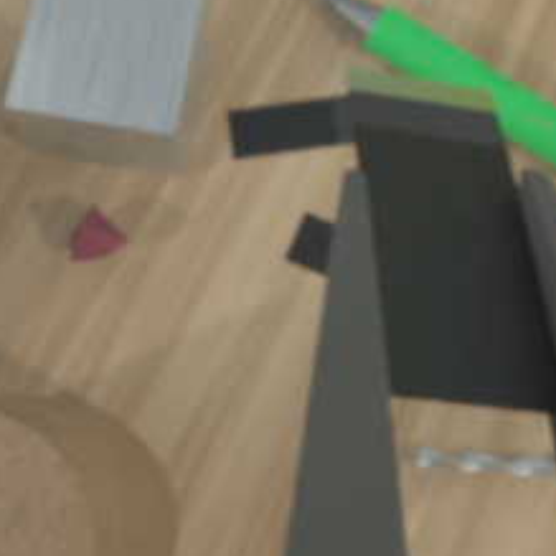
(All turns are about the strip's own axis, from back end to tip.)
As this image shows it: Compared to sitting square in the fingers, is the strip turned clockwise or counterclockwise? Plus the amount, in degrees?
12° clockwise
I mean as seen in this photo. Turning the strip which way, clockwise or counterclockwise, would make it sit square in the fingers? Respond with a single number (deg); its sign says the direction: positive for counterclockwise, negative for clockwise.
12
